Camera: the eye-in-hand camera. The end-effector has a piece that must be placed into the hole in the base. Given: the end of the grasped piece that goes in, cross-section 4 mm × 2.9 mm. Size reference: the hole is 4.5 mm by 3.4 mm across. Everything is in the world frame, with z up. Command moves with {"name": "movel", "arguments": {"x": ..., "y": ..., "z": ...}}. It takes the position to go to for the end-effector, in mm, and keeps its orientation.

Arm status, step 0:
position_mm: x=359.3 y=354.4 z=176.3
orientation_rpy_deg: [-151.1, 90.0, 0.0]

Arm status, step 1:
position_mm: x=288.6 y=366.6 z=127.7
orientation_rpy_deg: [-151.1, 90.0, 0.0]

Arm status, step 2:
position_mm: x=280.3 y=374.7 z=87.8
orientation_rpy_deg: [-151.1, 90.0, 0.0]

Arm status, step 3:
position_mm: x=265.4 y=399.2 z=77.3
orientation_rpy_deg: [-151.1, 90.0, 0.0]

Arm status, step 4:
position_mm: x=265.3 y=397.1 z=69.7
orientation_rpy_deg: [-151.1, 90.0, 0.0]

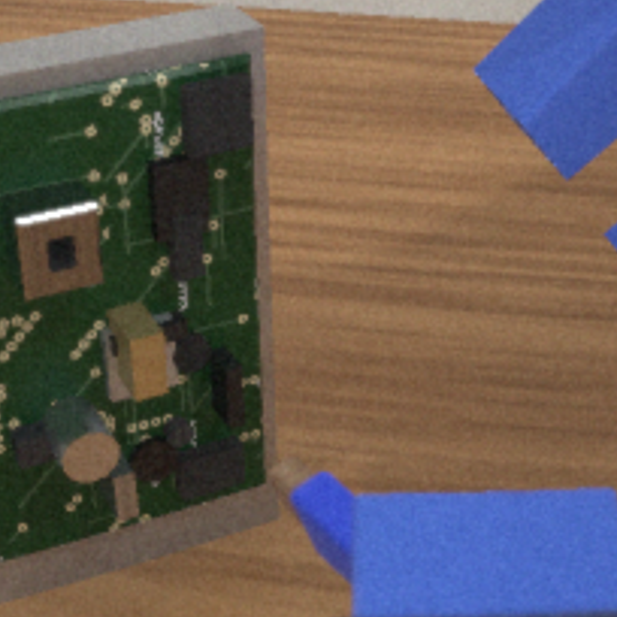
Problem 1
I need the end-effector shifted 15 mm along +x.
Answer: {"name": "movel", "arguments": {"x": 280.3, "y": 397.1, "z": 69.7}}
